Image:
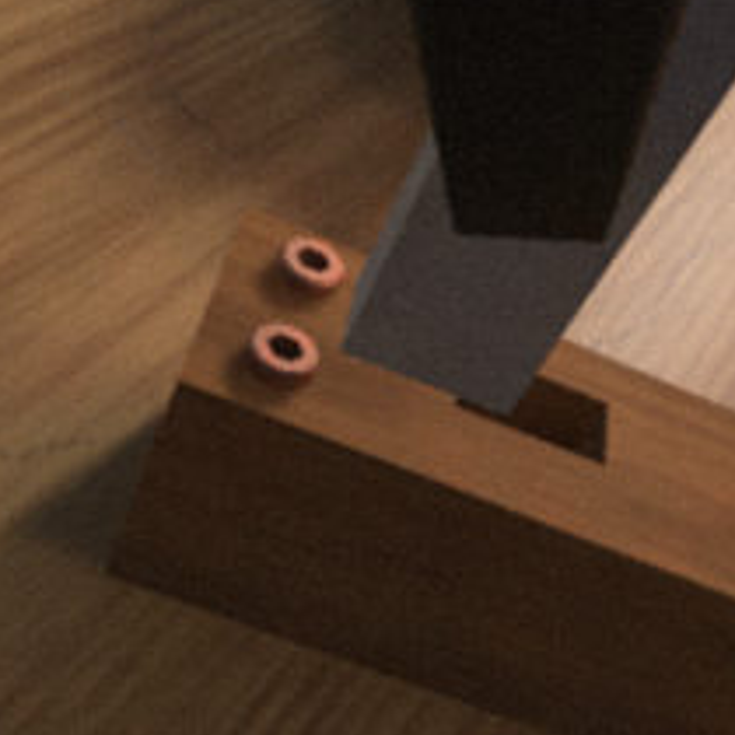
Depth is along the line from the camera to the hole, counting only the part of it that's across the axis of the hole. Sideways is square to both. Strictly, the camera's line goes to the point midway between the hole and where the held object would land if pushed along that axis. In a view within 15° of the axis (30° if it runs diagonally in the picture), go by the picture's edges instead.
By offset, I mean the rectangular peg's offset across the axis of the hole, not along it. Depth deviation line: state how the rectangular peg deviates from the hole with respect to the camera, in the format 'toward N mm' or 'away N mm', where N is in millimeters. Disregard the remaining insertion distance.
toward 7.6 mm
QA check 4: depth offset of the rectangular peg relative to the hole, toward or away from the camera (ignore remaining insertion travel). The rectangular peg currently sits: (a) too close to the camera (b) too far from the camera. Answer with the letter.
a
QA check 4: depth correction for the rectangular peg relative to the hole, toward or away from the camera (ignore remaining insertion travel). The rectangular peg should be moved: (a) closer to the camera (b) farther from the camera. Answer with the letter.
b
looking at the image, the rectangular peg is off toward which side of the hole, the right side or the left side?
the left side
